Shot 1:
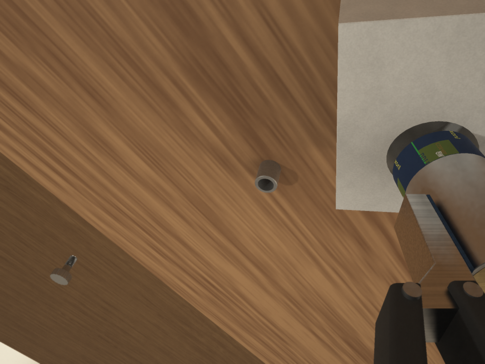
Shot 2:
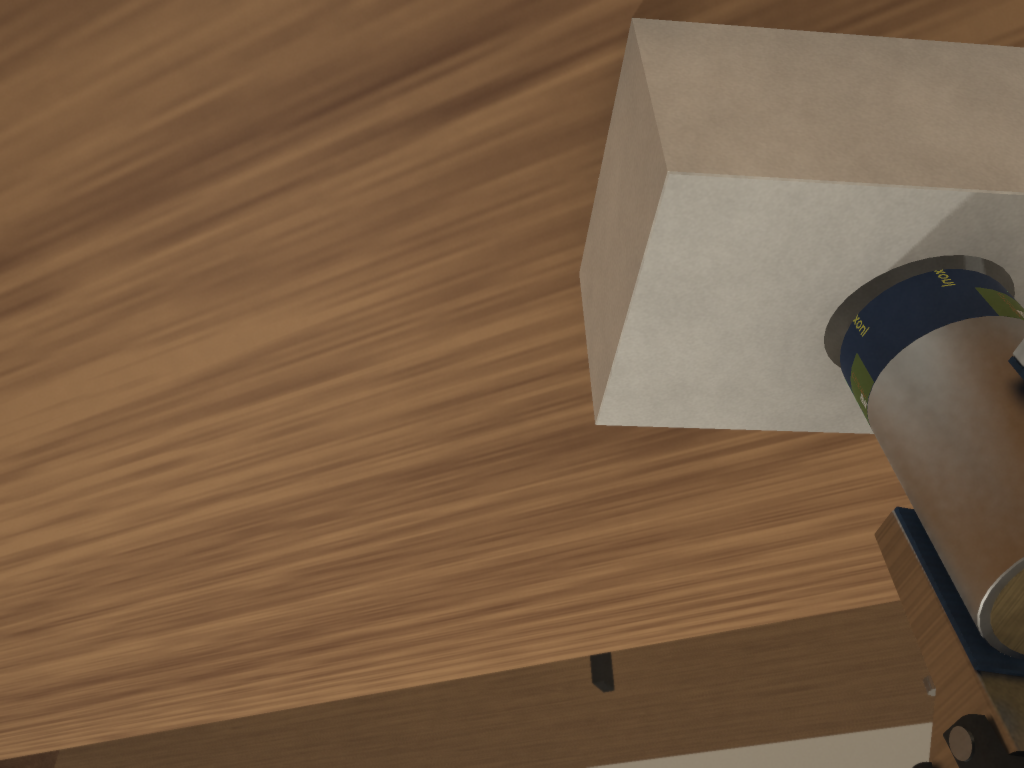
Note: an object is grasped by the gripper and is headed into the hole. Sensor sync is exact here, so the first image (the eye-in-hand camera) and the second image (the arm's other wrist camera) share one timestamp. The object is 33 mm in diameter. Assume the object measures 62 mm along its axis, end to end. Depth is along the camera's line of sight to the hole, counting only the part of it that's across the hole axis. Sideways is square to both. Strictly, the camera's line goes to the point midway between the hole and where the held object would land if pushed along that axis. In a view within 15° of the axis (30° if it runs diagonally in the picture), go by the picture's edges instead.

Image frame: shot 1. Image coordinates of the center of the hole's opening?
(430, 156)

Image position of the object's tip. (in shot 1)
(432, 164)

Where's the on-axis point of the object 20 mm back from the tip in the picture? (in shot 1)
(453, 195)

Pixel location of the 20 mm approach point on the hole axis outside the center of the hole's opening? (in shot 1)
(438, 188)

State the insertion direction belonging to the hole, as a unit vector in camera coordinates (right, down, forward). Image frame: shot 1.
[0.22, -0.66, 0.72]

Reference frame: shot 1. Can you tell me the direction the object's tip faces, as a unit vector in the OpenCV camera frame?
[0.00, -0.62, 0.79]

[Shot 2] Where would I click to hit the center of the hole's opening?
(916, 321)

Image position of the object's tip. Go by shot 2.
(925, 340)

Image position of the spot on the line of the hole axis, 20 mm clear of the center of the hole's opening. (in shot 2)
(952, 400)

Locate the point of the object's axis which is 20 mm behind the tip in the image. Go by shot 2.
(970, 405)

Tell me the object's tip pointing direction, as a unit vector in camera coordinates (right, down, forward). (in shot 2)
[0.00, -0.62, 0.79]

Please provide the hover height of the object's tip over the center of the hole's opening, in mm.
5.1

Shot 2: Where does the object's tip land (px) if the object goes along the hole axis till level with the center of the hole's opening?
(916, 321)

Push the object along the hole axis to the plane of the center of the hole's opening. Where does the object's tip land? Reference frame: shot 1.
(430, 156)

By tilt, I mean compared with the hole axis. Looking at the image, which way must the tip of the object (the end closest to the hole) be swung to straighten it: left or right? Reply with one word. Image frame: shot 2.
right

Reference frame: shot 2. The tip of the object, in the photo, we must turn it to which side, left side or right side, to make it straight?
right

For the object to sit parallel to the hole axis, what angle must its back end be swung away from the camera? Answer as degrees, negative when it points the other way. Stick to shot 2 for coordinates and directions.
12

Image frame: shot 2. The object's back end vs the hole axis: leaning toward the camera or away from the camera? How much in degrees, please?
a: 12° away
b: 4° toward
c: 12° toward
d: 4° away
c

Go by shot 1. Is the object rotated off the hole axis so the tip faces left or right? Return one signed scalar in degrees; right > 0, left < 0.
-13

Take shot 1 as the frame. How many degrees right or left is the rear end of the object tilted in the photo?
13° right.
